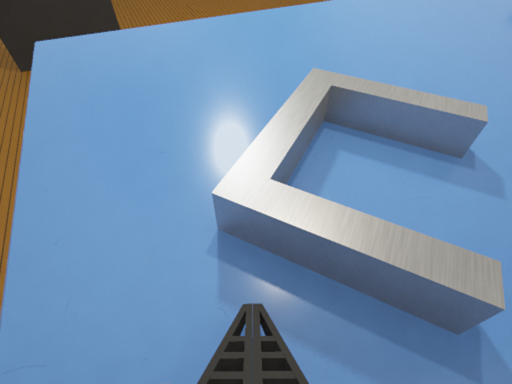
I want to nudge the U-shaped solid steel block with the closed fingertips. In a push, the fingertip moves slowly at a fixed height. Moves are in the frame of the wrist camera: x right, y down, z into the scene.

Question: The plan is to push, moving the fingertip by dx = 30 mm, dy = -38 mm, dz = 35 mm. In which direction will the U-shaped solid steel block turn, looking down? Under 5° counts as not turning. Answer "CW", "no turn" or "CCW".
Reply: no turn

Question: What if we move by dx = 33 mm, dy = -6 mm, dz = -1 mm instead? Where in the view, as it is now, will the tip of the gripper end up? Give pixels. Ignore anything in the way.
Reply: (325, 296)

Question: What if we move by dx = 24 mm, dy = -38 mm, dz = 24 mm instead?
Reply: (297, 221)

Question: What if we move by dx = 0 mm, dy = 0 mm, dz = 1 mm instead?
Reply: (252, 308)
